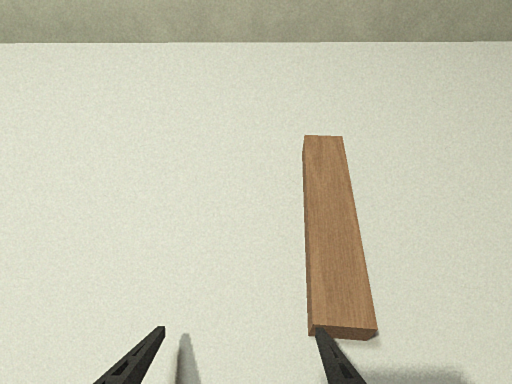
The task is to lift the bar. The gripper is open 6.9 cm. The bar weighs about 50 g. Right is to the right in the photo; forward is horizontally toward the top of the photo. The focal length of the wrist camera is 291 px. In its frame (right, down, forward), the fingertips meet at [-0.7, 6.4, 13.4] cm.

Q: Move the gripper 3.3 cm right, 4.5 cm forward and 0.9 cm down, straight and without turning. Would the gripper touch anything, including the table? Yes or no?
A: Yes

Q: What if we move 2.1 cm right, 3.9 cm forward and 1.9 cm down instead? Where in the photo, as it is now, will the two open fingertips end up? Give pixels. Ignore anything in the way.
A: [222, 270] and [337, 271]

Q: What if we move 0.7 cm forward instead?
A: [168, 315] and [313, 316]

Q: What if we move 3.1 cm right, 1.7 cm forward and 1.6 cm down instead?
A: [235, 306] and [364, 307]

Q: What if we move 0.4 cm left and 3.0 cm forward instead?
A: [169, 270] and [299, 271]
